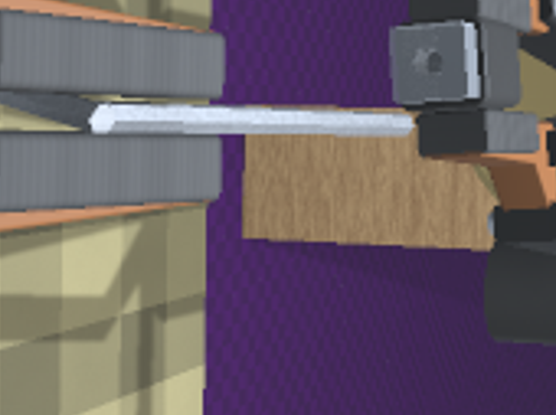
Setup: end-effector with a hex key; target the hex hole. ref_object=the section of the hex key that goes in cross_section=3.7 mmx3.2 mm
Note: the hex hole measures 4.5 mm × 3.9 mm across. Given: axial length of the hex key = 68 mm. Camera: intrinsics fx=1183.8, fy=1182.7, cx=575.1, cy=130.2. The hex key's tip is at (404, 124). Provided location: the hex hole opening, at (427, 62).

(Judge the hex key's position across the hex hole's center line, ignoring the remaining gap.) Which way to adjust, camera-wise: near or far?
Near.

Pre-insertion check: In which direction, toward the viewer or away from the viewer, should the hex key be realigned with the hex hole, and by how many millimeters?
Toward the viewer, 3.3 mm

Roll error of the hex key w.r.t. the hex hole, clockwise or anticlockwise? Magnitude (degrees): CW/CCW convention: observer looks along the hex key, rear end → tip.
Unclear from this view: probably between 29 deg clockwise and 6 deg anticlockwise. I'd look again from closer, or from another side.

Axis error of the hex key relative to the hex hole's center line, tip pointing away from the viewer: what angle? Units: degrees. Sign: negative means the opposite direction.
-8

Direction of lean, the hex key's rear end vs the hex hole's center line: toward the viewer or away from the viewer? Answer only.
Away

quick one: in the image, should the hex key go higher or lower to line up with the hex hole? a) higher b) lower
a

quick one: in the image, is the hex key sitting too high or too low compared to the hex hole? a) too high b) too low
b

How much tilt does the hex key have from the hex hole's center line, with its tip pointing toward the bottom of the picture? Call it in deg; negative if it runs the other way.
+1

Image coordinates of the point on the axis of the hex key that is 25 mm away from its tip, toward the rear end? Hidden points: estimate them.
(312, 121)

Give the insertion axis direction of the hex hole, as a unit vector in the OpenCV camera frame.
[0.25, -0.01, 0.97]

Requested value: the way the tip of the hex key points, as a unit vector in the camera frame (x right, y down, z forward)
[0.38, 0.01, 0.92]

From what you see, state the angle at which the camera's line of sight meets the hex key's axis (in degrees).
31

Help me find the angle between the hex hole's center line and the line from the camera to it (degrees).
22

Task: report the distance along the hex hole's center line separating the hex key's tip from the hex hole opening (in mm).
0.3

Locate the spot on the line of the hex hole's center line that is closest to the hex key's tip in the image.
(427, 61)

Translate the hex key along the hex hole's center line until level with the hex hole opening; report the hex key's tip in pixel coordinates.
(405, 124)
